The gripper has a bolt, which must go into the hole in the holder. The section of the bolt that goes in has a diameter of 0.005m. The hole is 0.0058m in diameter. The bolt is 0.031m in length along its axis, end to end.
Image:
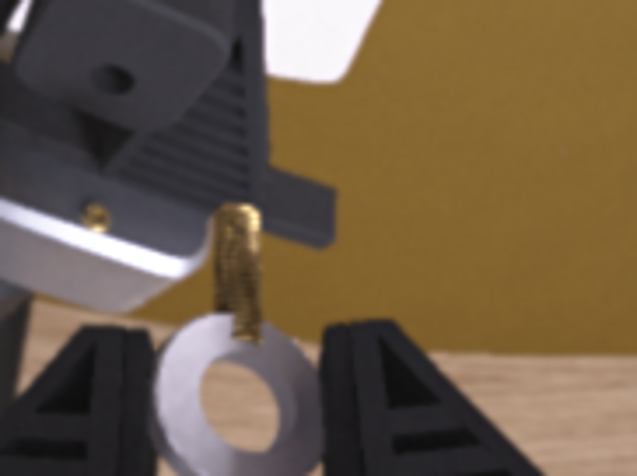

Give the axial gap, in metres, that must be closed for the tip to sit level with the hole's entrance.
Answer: 0.020 m
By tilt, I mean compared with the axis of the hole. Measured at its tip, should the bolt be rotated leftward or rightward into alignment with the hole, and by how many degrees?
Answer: Rightward, 4°
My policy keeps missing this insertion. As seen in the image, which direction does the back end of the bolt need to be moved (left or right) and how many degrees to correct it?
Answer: Left, 4 degrees
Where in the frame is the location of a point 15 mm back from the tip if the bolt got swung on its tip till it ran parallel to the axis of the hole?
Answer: (227, 344)
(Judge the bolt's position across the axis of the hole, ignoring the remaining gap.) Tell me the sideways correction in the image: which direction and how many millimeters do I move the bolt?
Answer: Left, 16 mm
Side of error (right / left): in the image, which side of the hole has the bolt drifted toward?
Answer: Right
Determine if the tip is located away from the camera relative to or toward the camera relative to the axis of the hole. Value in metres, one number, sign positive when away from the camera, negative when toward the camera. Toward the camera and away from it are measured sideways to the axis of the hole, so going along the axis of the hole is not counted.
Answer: -0.005
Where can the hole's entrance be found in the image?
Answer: (112, 80)
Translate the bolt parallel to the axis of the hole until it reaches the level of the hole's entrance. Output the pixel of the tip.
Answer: (244, 74)
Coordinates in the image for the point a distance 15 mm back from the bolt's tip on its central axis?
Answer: (238, 342)
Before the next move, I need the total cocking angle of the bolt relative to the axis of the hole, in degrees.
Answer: 4°
